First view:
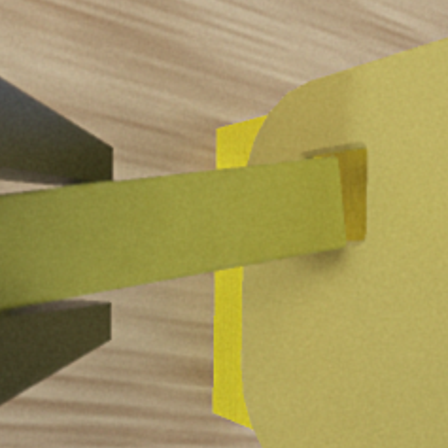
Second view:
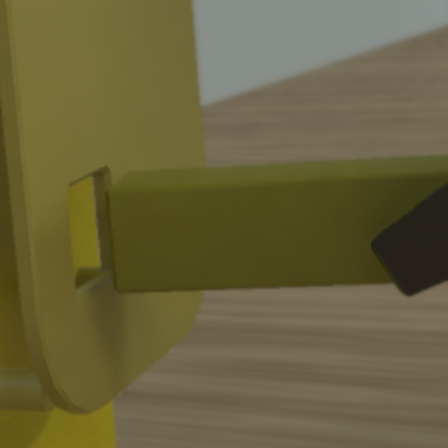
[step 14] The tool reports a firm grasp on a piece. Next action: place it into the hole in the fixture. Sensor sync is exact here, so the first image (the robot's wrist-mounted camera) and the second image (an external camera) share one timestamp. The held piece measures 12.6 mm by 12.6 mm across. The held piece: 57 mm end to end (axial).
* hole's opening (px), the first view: (329, 196)
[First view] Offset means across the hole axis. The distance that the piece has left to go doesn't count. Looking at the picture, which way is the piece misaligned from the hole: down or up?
Down
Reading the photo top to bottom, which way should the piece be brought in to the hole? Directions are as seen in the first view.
Toward the top
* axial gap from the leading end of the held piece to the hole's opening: 2.8 mm
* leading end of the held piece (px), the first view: (313, 203)
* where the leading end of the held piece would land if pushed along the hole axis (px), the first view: (328, 204)
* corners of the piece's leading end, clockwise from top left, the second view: (104, 193), (125, 176), (133, 267), (113, 289)
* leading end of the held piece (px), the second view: (119, 231)
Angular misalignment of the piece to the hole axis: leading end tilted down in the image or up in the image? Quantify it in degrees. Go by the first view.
up, 8 degrees
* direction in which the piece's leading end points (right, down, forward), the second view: [-0.97, 0.05, 0.25]
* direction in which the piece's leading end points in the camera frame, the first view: [0.91, -0.14, 0.38]
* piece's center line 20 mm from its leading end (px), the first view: (194, 221)
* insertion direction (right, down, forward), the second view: [-0.92, 0.02, 0.39]
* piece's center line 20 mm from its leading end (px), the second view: (286, 223)
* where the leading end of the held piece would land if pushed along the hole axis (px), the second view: (97, 231)
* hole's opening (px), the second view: (94, 232)
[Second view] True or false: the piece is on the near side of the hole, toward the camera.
False
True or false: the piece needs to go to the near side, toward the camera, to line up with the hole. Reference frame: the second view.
True
